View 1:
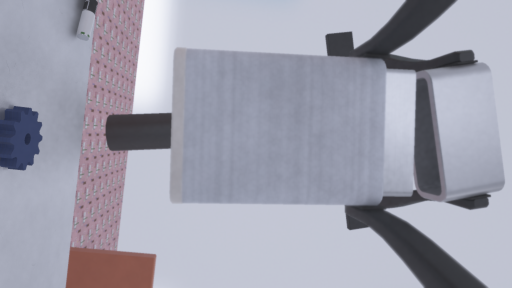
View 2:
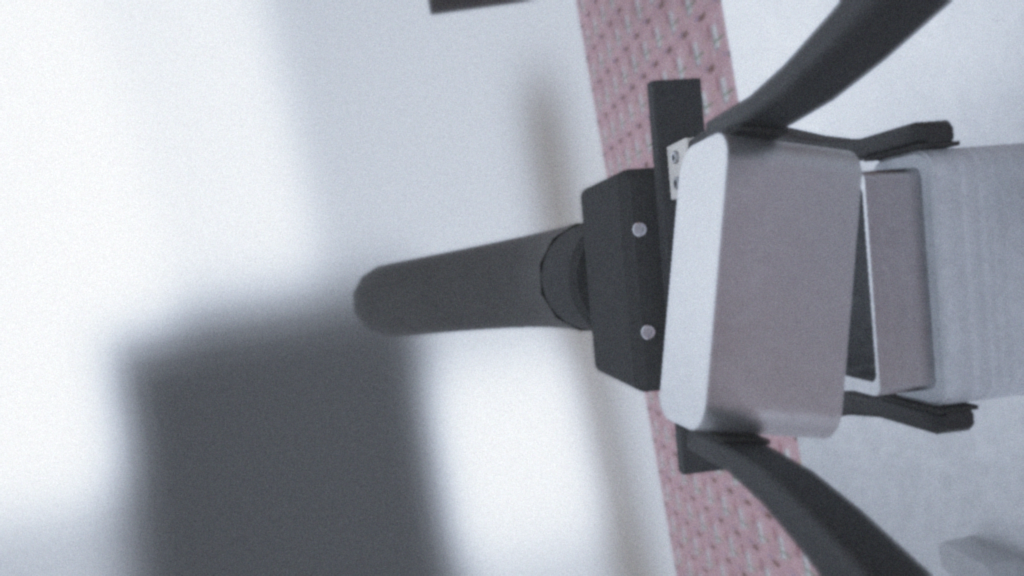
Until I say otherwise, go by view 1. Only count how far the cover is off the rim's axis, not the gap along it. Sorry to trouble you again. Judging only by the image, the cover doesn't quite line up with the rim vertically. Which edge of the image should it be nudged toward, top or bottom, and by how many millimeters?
Top, 1 mm
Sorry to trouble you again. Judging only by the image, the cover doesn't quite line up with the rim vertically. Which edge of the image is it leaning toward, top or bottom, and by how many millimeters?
Bottom, 1 mm
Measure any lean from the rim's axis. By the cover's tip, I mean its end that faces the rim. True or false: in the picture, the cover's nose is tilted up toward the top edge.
False
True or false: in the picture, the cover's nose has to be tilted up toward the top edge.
True
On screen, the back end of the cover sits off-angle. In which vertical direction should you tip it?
Down
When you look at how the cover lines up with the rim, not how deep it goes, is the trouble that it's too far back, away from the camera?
Yes
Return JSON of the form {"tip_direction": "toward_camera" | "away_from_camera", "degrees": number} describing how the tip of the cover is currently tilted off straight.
{"tip_direction": "toward_camera", "degrees": 2}
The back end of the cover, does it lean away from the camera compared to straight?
Yes
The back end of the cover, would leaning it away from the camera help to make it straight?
No
